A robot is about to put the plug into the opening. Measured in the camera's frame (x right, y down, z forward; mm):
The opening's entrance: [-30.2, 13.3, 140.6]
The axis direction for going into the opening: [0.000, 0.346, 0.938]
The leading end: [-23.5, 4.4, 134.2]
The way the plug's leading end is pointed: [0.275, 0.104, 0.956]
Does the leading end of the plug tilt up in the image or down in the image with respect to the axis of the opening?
Up

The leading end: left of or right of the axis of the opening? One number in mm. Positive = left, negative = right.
-6.7

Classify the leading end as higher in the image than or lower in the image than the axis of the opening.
Higher

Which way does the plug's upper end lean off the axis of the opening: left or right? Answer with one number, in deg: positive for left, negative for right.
+16
